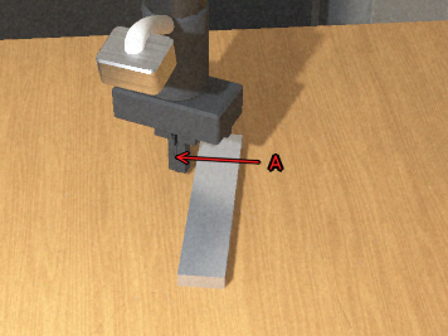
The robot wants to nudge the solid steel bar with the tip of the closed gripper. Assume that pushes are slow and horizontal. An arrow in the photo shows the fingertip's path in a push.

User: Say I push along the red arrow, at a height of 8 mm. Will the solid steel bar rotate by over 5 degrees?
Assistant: Yes.
